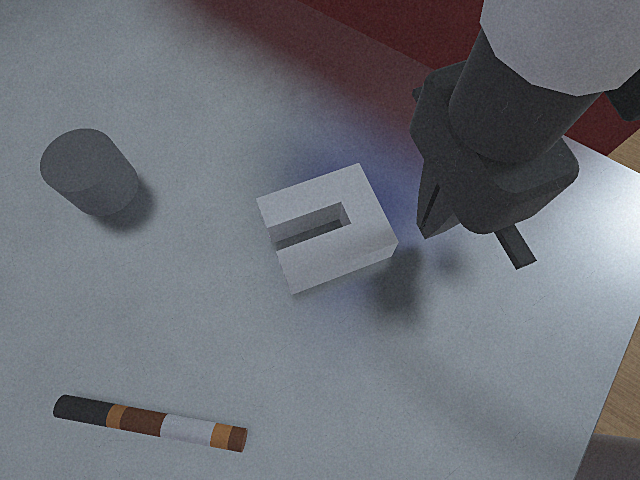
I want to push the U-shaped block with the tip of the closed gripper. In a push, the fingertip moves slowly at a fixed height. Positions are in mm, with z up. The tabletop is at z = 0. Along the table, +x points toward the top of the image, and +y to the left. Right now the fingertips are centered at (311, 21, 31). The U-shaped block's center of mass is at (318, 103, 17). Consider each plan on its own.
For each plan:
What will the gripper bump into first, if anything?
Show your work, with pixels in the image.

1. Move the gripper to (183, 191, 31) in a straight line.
Path of the gripper's tip: (429, 228) to (205, 396)
Height above the table: 31 mm to 31 mm
After 22 mm, a finger hits the U-shaped block at (398, 242).
Answer: The U-shaped block

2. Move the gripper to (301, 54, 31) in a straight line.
Path of the gripper's tip: (429, 228) to (390, 239)
Height above the table: 31 mm to 31 mm
After 22 mm, a finger hits the U-shaped block at (391, 228).
Answer: The U-shaped block
